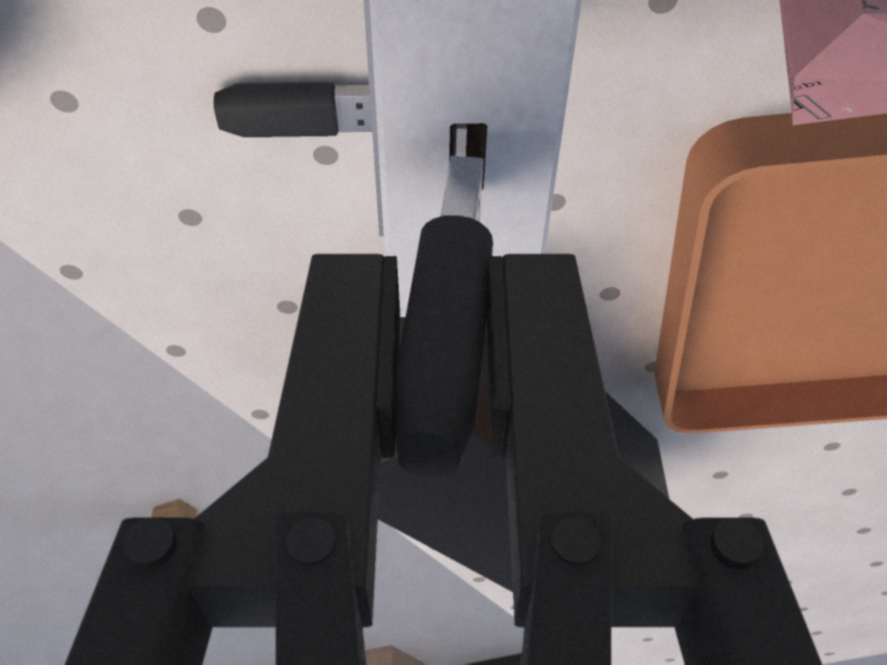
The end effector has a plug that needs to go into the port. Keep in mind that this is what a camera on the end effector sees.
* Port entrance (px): (467, 158)
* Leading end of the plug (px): (465, 188)
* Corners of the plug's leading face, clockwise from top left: (450, 154), (483, 156), (480, 219), (449, 217)
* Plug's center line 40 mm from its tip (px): (430, 434)
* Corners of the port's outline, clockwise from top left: (449, 123), (487, 122), (483, 191), (448, 192)
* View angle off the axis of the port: 41°
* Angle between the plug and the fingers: 7°
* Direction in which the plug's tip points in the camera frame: [0.12, -0.79, 0.60]
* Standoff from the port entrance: 5 mm
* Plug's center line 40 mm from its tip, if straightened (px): (481, 433)
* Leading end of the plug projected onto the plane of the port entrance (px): (464, 162)
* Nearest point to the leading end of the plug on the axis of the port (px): (469, 184)
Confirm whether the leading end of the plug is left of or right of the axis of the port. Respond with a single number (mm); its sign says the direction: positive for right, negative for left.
0
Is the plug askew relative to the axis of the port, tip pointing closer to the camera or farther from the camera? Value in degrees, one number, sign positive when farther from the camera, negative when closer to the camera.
0
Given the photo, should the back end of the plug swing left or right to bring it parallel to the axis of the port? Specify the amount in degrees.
Right, 8°
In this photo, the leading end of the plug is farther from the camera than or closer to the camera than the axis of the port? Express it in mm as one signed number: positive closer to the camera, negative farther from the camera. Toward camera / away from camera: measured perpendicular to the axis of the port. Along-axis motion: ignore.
-1
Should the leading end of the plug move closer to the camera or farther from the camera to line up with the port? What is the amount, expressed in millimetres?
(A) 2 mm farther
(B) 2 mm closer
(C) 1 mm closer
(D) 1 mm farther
C
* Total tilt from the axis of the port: 8°
